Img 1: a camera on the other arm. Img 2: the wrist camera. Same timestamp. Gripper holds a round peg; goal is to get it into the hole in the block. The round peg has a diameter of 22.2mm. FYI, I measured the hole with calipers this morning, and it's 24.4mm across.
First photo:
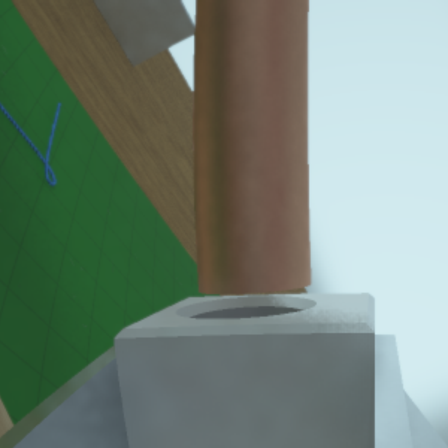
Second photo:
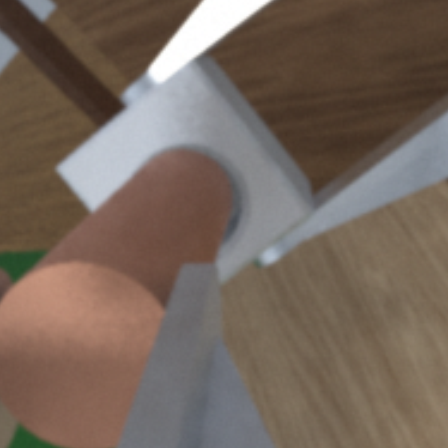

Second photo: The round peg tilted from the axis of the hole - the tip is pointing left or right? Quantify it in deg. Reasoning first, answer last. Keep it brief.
Tip at (182, 199)
50 mm back along its center line: (148, 252)
If it were straight, that would be at (147, 247)
The difference has a component of 0.0 px right
At about 6.02 px/mm, that's 0.0 / 6.02 = 0.0 mm
Its rear end leans asin(0.0 / 50) = 0° that way
Answer: 0°
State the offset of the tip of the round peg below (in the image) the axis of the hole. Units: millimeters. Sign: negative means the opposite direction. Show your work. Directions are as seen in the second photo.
Tip at (182, 199), hole at (187, 206)
Gap along the axis ≈ 3.9 mm
Pushed straight in, it lands at (183, 196)
Its miss has a component of 10.5 px up in the image
Scale that way ≈ 4.42 px/mm
Offset = 10.5 / 4.42 = 2.4 mm
Answer: -2.4
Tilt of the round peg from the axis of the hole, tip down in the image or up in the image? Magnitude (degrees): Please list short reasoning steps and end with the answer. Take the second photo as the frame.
Tip at (182, 199)
50 mm back along its center line: (148, 252)
If it were straight, that would be at (147, 247)
The difference has a component of 4.4 px down in the image
At about 5.96 px/mm, that's 4.4 / 5.96 = 0.7 mm
Its rear end leans asin(0.7 / 50) = 1° that way, so its tip points up in the image
Answer: 1° up
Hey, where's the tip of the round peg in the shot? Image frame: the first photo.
(255, 286)
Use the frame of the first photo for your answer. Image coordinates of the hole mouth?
(245, 306)
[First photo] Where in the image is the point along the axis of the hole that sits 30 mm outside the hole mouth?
(241, 155)
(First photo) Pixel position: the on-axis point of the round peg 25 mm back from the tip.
(250, 159)
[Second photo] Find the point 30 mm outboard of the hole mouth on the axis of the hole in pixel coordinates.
(170, 233)
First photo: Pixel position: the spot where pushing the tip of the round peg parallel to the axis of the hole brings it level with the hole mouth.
(255, 306)
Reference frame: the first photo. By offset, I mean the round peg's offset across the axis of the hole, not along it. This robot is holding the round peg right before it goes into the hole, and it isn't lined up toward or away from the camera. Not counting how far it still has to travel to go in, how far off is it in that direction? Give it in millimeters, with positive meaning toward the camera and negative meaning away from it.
+1.4 mm
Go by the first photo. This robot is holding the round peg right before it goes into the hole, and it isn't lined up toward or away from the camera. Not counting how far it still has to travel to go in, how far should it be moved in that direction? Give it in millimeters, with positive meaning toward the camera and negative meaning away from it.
-1.4 mm
